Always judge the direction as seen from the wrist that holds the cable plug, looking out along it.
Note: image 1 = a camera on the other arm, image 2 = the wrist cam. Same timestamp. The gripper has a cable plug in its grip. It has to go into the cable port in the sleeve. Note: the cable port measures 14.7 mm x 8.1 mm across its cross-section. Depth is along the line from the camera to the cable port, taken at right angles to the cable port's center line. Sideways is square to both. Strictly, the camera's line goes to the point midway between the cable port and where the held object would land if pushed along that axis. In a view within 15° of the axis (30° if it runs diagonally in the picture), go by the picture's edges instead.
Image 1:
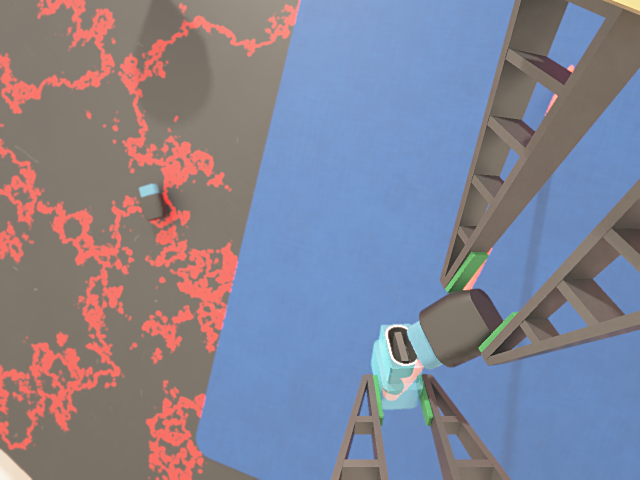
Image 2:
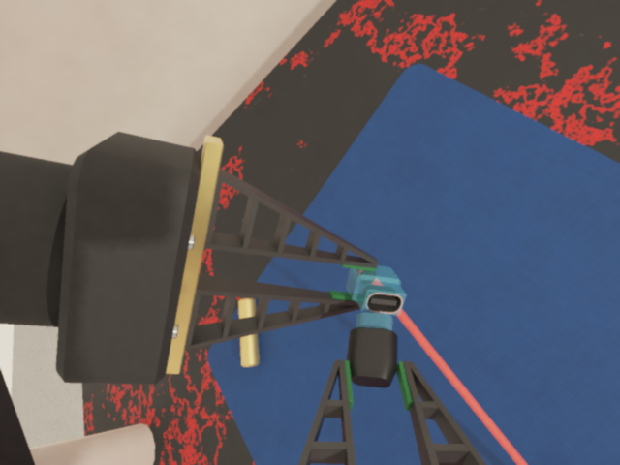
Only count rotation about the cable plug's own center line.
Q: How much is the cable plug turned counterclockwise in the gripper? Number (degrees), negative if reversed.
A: +15

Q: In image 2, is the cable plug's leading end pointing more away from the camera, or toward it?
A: Away
